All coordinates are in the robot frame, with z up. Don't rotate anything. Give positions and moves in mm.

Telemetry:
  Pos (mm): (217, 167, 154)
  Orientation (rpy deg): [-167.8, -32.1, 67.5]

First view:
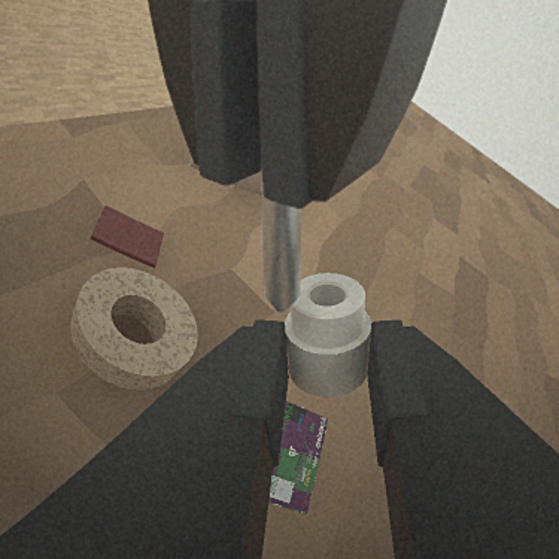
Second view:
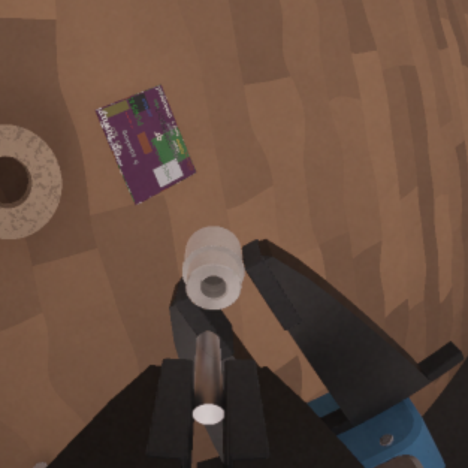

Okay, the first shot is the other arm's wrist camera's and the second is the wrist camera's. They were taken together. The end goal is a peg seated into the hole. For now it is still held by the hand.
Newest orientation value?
[-167.8, -32.1, 67.5]

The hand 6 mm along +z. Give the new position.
(217, 167, 160)
